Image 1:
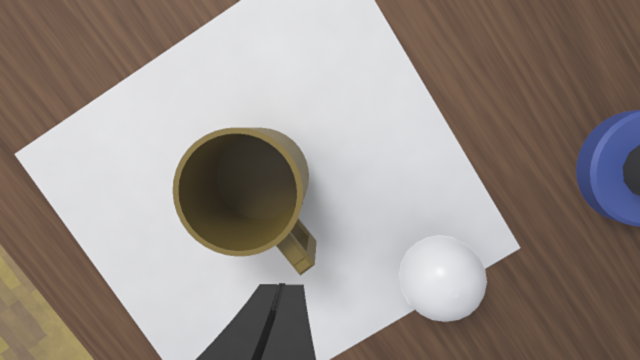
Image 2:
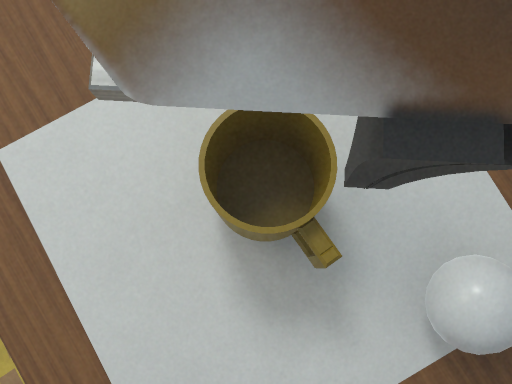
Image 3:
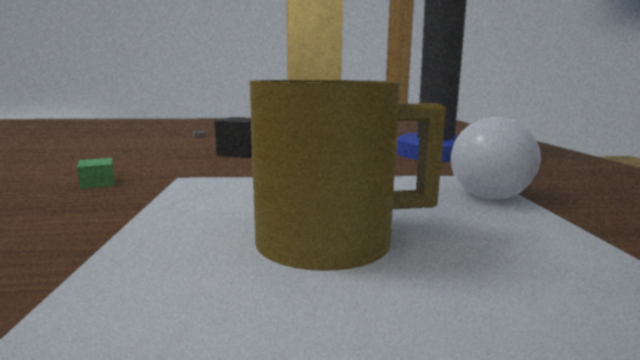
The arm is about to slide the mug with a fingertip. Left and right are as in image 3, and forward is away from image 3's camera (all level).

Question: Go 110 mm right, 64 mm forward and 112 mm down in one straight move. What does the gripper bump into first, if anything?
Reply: Nothing
